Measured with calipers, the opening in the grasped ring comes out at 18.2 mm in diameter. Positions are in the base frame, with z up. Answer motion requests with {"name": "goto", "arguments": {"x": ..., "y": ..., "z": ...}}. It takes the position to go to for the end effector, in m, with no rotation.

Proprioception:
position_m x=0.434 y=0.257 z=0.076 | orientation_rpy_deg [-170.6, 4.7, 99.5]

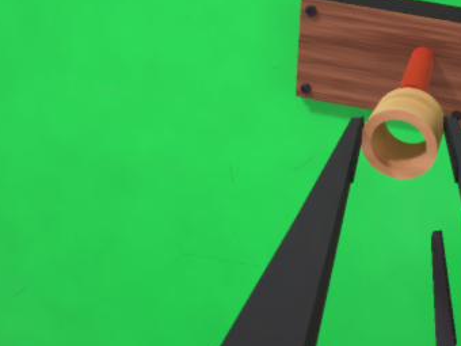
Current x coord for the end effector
0.434

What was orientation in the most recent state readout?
[-170.6, 4.7, 99.5]

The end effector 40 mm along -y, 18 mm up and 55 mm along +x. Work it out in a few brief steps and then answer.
Now at x=0.434 y=0.257 z=0.076
Move by x=0.055 y=-0.040 z=0.018
x: 0.434 + 0.055 = 0.489
y: 0.257 - 0.040 = 0.217
z: 0.076 + 0.018 = 0.094
So: {"name": "goto", "arguments": {"x": 0.489, "y": 0.217, "z": 0.094}}
